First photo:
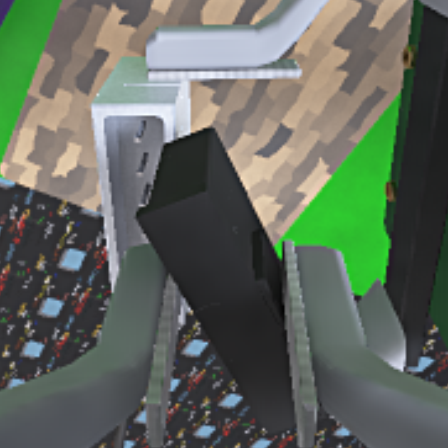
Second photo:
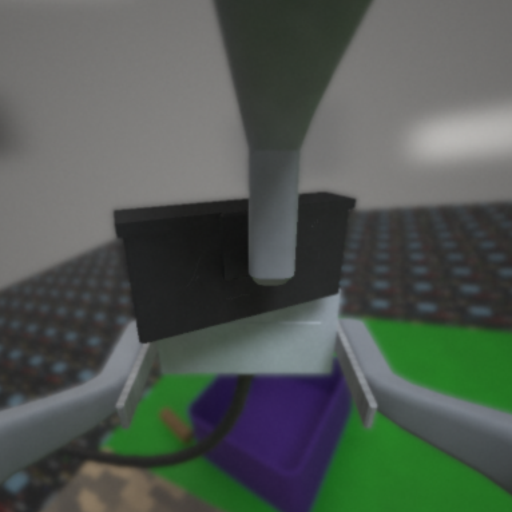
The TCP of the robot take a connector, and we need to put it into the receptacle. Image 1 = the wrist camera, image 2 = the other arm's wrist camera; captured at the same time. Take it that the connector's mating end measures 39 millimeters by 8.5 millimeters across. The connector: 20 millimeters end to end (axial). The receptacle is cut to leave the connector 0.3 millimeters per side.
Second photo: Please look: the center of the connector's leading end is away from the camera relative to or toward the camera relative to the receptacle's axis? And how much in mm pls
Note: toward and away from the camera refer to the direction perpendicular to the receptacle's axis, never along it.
Toward, 15.8 mm
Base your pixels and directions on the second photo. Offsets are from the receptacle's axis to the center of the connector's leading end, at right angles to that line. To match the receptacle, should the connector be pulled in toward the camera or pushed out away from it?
Pushed out
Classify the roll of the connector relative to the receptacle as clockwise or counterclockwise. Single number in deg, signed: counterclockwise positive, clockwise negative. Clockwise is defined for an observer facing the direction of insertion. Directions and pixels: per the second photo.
+24
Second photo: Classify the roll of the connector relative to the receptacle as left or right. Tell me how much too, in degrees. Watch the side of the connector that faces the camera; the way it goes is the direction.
Right, 24°
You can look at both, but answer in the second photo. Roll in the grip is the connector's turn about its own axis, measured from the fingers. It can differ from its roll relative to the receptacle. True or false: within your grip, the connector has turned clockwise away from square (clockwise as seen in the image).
False
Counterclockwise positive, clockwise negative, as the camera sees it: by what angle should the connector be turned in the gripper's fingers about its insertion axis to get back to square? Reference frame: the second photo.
-24°
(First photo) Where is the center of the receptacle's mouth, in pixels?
(142, 226)
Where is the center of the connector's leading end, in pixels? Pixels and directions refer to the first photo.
(239, 233)
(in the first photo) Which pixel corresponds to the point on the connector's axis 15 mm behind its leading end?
(240, 301)
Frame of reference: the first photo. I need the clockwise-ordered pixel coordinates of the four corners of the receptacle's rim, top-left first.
(102, 115), (163, 116), (174, 318), (123, 318)
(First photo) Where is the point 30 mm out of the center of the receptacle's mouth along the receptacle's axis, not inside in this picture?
(98, 384)
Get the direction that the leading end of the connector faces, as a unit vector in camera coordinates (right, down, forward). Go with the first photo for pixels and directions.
[-0.01, -0.40, 0.92]
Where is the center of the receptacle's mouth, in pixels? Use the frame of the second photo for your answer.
(245, 277)
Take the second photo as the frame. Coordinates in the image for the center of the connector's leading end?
(244, 305)
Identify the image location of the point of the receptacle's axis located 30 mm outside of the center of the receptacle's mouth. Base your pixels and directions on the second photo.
(245, 147)
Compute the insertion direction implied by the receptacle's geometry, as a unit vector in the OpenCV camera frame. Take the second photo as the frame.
[0.01, 0.94, 0.34]
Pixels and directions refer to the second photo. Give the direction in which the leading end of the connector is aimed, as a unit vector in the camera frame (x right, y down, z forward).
[0.01, 0.94, 0.35]
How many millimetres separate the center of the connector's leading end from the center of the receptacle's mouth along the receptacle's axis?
1.7 mm
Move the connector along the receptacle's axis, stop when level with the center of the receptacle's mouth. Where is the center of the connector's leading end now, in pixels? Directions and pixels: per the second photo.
(244, 313)
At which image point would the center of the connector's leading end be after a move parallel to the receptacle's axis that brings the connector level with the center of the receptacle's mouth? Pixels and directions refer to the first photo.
(239, 227)
